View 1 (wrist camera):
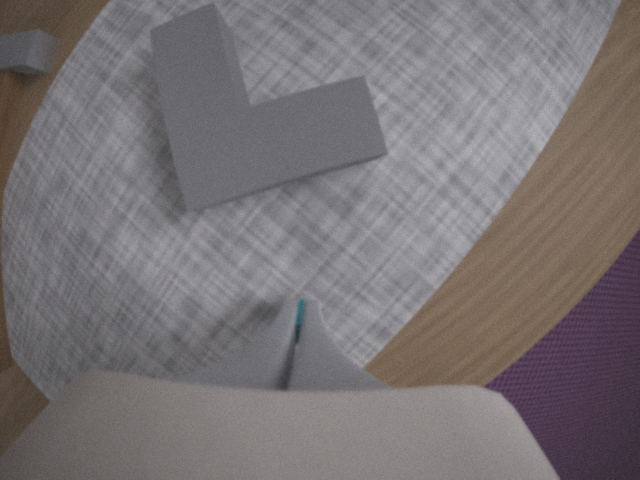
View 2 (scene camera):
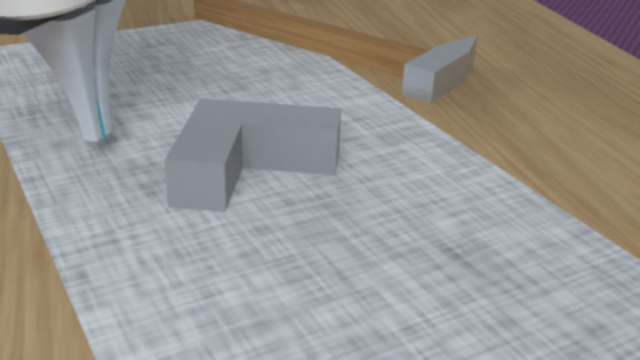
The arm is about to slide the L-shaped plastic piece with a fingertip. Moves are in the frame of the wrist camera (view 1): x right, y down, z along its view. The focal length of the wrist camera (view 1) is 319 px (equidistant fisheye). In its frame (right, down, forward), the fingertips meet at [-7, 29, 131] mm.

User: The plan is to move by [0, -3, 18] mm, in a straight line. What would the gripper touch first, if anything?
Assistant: The table

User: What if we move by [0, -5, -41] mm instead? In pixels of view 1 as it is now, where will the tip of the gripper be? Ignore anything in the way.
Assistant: [294, 323]
